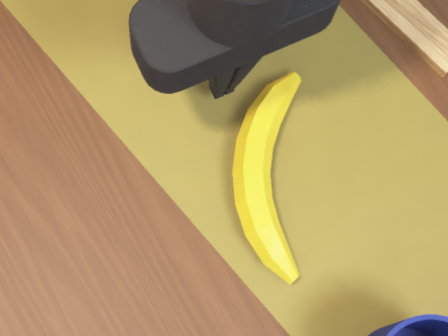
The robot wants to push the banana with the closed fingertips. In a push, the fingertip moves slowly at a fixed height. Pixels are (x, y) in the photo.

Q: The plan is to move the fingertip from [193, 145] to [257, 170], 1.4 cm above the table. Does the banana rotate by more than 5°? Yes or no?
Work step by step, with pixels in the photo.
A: In the photo, it goes mostly right.
The center of mass is at [262, 172].
The push's line passes through the center of mass.
Pushing right, through the center of mass, slides it with almost no turn.
Answer: No
